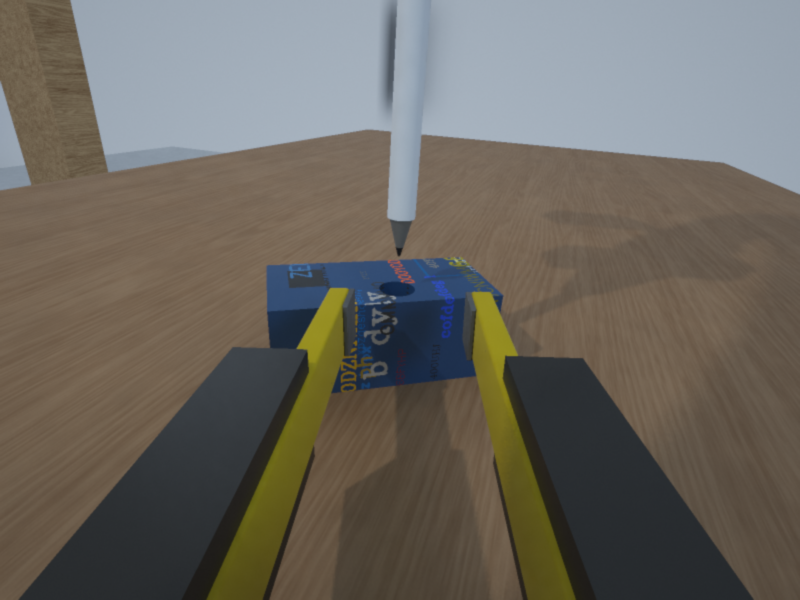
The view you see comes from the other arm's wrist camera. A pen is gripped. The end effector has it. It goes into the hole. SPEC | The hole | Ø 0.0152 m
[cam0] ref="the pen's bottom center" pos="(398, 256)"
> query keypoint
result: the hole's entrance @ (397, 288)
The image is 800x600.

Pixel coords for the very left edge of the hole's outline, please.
(379, 287)
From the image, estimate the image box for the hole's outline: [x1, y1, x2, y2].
[379, 281, 414, 296]
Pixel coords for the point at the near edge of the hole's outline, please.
(396, 296)
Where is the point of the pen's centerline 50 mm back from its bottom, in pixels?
(406, 125)
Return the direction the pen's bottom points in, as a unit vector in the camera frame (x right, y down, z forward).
[-0.06, 0.90, 0.43]
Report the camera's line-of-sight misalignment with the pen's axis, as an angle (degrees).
70.0°
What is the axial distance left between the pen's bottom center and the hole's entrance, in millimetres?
14.7 mm
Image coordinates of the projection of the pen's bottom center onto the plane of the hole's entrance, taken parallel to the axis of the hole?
(396, 288)
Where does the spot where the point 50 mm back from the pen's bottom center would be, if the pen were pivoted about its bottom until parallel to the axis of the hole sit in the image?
(406, 125)
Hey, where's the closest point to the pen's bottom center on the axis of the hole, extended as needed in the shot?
(399, 256)
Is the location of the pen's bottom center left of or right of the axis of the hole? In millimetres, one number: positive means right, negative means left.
-0.1
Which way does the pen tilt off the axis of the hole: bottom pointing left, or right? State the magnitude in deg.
0.0°
